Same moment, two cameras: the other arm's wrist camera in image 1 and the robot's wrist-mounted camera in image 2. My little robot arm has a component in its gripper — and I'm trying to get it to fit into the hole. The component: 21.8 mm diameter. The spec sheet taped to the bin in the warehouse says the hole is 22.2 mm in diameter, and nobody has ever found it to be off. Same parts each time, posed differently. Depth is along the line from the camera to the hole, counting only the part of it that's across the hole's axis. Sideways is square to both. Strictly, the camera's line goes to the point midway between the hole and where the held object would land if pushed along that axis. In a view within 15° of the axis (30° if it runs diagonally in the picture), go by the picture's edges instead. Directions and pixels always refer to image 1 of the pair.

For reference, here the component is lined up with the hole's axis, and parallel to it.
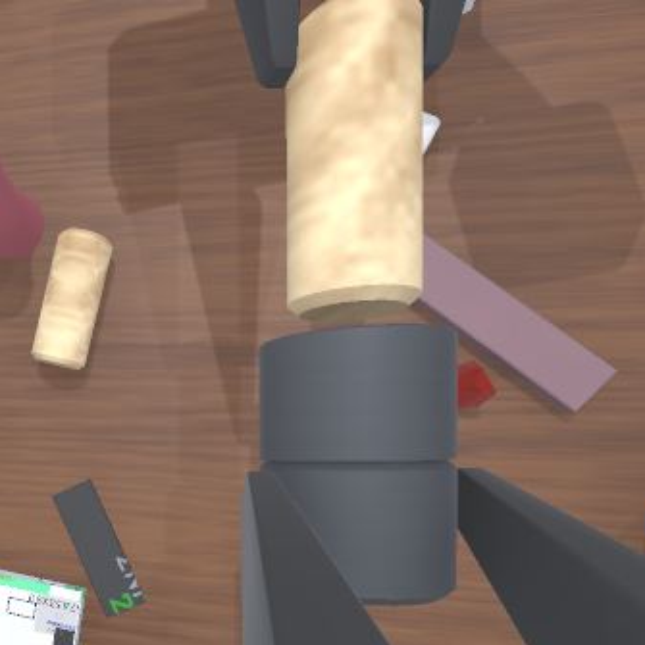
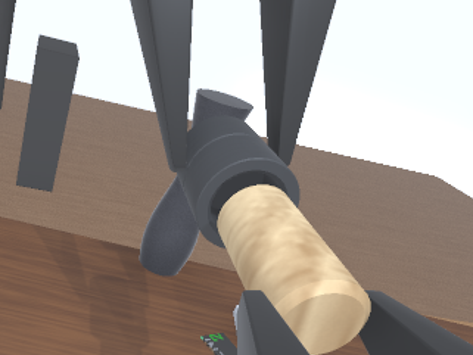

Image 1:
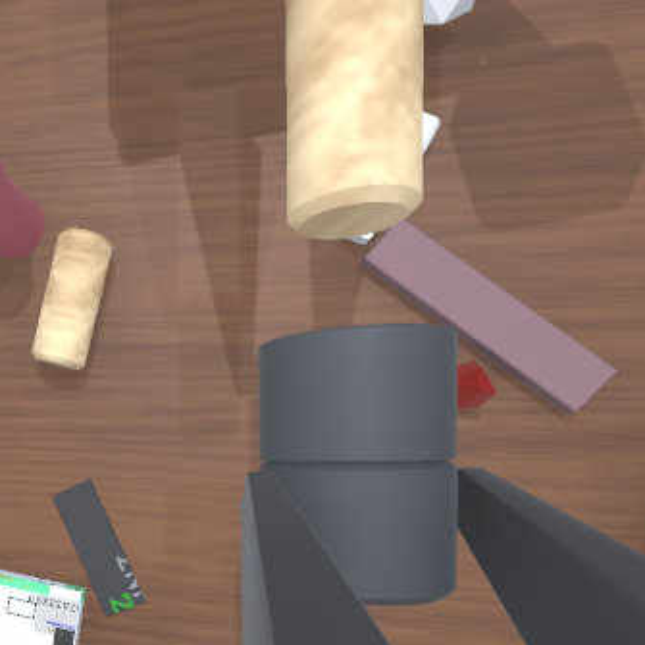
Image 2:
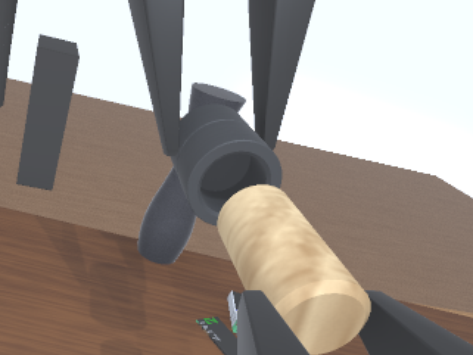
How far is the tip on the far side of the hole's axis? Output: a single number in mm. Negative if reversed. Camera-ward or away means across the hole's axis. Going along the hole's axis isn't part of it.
0
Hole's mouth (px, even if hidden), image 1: (351, 341)
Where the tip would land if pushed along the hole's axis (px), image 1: (351, 341)
